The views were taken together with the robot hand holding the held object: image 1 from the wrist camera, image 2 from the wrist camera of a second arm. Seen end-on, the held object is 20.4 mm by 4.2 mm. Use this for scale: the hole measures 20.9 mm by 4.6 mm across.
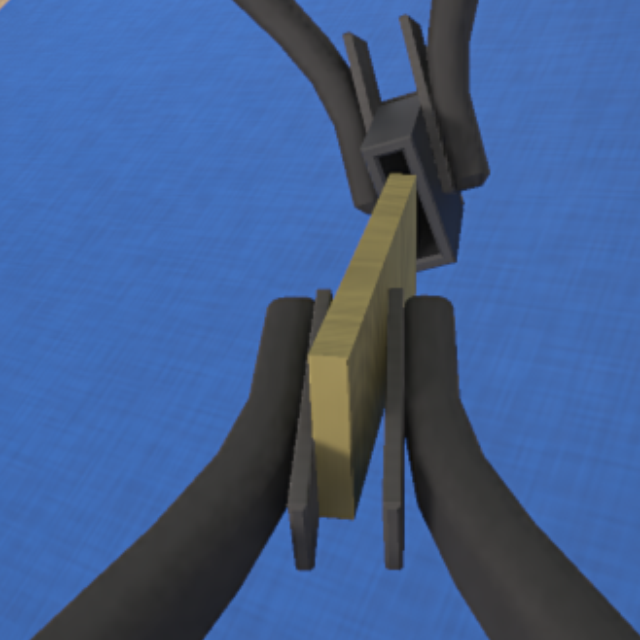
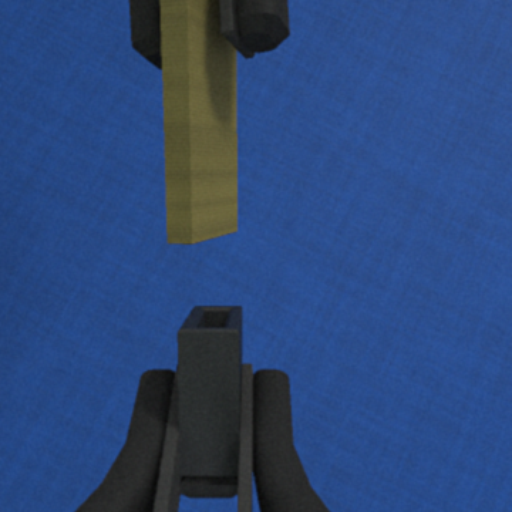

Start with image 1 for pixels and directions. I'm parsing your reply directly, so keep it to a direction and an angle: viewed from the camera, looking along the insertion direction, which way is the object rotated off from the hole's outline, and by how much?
clockwise 18°

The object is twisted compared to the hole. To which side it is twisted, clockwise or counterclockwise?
Clockwise

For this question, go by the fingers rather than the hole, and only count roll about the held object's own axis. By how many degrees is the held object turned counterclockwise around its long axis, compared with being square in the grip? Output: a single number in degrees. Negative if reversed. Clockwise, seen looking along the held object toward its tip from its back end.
0

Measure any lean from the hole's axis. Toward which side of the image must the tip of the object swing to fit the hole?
Left

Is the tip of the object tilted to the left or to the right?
The tip is tilted to the right.

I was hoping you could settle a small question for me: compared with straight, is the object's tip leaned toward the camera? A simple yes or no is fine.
No

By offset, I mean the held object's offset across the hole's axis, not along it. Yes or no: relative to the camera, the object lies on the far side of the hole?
No

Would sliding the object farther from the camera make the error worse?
No
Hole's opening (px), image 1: (409, 208)
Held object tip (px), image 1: (403, 233)
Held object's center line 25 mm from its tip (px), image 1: (378, 306)
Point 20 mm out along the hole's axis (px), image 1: (395, 262)
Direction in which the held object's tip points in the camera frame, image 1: [0.13, -0.36, 0.93]
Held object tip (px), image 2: (205, 237)
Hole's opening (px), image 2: (213, 316)
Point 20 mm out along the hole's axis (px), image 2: (212, 197)
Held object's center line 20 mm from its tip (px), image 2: (203, 112)
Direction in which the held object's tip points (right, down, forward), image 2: [0.00, 0.98, 0.20]
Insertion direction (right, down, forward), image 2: [0.00, 0.99, 0.13]
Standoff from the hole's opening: 13.5 mm
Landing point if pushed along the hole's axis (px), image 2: (206, 317)
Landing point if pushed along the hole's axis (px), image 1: (412, 198)
